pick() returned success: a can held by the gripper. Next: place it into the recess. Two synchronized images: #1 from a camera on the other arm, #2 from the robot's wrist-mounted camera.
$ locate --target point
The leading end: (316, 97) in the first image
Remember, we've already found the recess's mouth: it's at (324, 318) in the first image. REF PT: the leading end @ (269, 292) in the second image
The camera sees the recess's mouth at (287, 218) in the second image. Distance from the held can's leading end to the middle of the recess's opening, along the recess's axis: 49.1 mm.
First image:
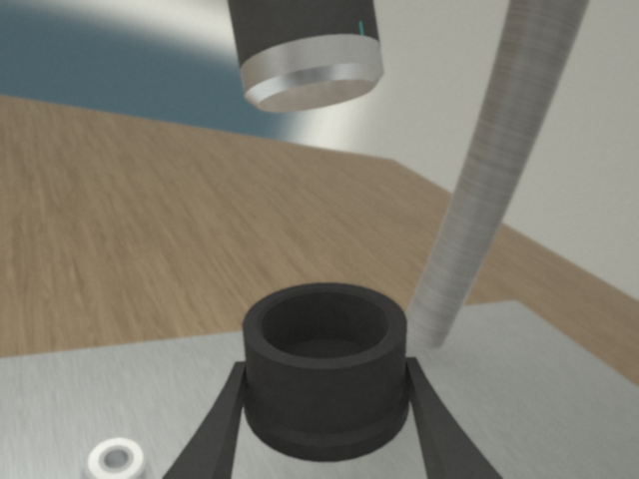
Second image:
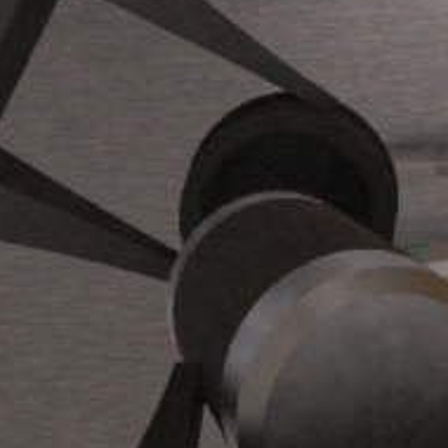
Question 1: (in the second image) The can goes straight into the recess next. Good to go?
Not yet. Tilt the can's rear end 18° to the left, pivoting on its leading end. Then guide it straight in.

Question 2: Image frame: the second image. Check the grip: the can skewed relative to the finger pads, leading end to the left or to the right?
left

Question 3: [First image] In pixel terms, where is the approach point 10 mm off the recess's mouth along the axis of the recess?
(323, 279)

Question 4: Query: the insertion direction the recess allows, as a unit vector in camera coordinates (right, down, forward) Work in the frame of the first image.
[0.02, 0.93, 0.36]

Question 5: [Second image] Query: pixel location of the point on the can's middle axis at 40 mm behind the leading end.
(369, 398)

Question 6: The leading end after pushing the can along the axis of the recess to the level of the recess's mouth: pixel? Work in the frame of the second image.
(287, 215)

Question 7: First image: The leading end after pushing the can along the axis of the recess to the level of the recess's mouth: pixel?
(321, 318)
